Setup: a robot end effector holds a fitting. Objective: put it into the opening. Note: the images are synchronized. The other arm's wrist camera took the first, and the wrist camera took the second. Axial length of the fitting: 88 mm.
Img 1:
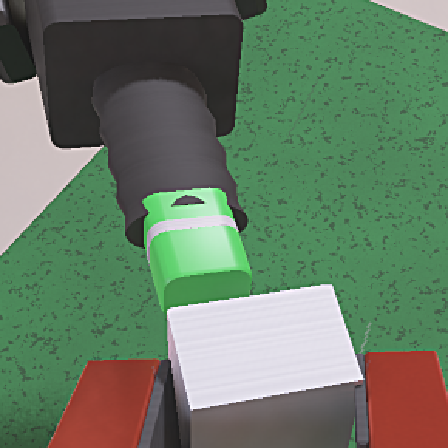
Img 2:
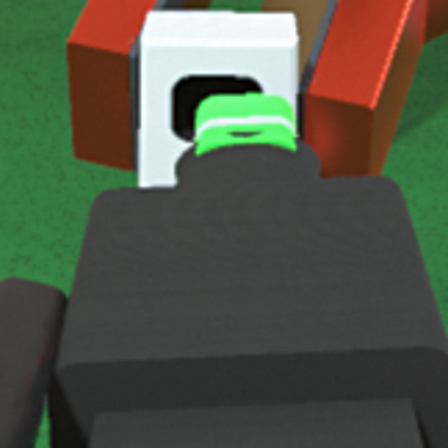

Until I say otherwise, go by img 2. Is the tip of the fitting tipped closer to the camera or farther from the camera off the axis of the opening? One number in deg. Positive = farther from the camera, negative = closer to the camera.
-4
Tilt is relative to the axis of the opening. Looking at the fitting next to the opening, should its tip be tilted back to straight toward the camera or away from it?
Its tip should be tilted back away from the camera.
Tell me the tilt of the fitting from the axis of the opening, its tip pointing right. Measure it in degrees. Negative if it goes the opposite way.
-1
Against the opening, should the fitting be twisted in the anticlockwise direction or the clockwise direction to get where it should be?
clockwise
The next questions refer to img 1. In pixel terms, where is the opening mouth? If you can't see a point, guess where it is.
[248, 334]
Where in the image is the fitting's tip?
[207, 294]
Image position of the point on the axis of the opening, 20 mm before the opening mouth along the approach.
[217, 224]
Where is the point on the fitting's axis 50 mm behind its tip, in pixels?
[140, 66]
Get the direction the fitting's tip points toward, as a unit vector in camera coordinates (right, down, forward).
[0.31, 0.78, -0.55]
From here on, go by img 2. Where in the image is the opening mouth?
[217, 108]
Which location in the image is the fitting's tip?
[245, 127]
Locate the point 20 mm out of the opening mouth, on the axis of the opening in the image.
[213, 158]
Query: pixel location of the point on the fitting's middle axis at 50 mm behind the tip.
[252, 329]
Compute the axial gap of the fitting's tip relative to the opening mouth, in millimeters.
8 mm
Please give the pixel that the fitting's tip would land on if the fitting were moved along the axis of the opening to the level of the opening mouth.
[245, 109]
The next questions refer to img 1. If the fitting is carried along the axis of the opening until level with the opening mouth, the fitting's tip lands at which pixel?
[219, 339]
